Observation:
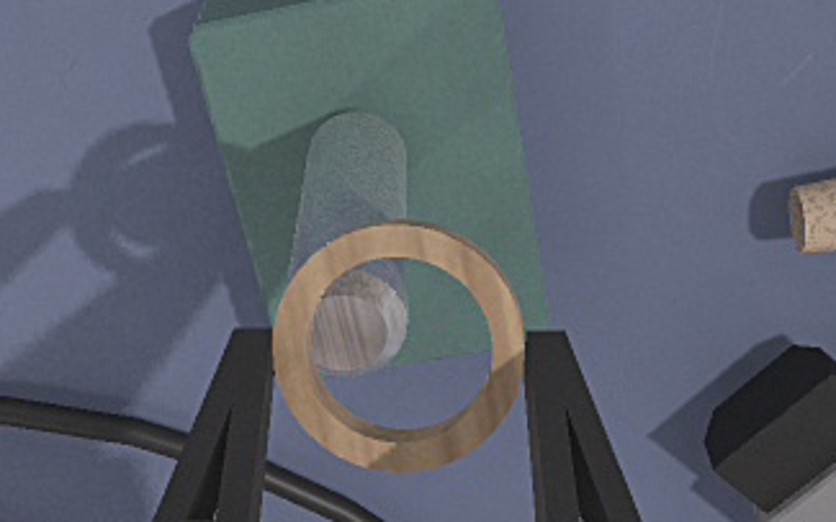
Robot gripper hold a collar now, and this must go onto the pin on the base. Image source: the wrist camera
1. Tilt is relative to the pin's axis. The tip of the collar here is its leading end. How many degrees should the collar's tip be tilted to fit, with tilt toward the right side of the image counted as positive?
-7°
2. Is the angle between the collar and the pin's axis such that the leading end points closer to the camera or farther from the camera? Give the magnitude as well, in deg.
farther, 18°
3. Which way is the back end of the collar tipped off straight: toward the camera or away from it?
The back end is tipped toward the camera.
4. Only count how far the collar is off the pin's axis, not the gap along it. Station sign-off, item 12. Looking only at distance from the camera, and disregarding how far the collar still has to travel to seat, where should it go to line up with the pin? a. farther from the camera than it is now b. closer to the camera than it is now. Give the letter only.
a
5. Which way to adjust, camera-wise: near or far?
Far.
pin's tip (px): [343, 333]
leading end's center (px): [402, 341]
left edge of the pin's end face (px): [299, 331]
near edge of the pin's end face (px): [344, 295]
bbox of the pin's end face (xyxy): [300, 295, 387, 370]
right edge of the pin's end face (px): [387, 335]
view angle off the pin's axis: 31°
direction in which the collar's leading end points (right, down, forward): [0.10, -0.24, 0.96]
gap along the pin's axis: 4 mm
